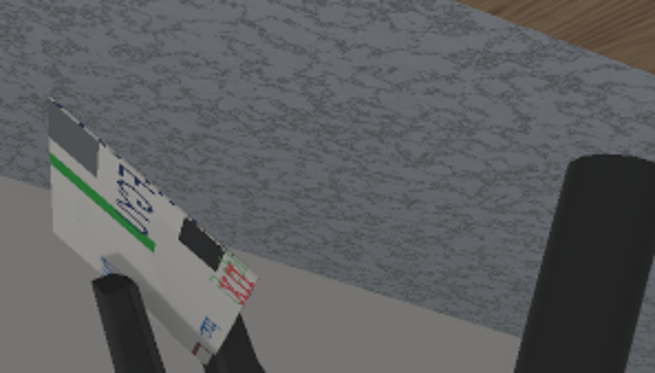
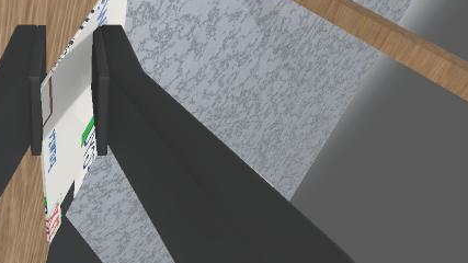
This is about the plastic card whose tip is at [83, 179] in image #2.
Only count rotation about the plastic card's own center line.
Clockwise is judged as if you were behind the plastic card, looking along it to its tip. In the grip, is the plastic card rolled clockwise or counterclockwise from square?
Clockwise
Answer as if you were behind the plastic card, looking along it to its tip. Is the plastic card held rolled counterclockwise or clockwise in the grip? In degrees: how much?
Clockwise, 27 degrees
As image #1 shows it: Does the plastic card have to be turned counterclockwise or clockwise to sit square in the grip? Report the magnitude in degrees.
Clockwise, 27 degrees
